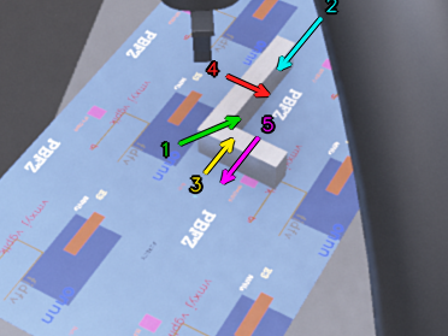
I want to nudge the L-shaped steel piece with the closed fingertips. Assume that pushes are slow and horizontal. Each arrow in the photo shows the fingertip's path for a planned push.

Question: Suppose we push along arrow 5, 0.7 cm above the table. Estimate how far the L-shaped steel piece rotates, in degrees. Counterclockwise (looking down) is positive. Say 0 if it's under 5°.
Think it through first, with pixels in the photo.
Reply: The push goes from (257, 138) to (223, 181).
In the photo, it goes mostly down.
The center of mass is at (248, 114). Projected to the push's height, it's at (248, 120).
The push's line passes right of the center of mass.
Pushing down, right of the center of mass, turns it clockwise.
Answer: -17
